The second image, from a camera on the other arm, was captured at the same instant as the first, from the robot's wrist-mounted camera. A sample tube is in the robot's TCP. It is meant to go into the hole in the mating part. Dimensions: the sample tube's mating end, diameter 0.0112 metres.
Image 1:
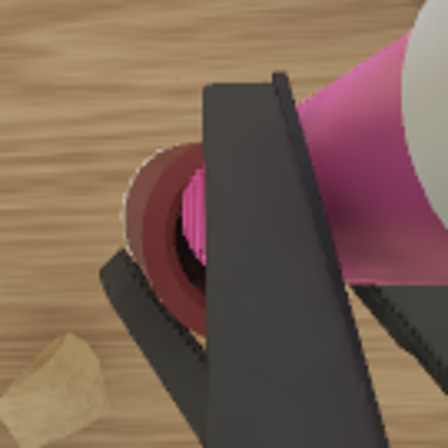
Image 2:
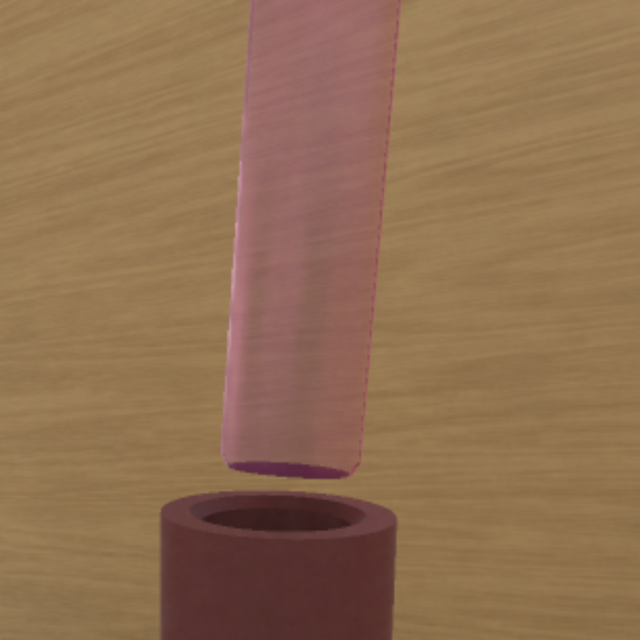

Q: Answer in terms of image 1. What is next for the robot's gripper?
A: Swing the sample tube's tail end 4° toward the bottom of the picture, pivoting on its leading end. Move the sample tube 2.2 mm toward the bottom of the picture. Then guide it straight in.
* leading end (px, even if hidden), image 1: [238, 216]
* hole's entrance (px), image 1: [236, 239]
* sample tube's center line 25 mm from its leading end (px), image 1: [278, 205]
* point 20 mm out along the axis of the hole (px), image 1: [261, 251]
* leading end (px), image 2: [288, 469]
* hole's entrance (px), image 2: [275, 511]
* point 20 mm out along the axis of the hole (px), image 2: [280, 259]
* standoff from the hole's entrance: 3.1 mm
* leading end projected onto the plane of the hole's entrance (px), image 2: [287, 507]
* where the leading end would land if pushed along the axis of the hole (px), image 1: [235, 215]
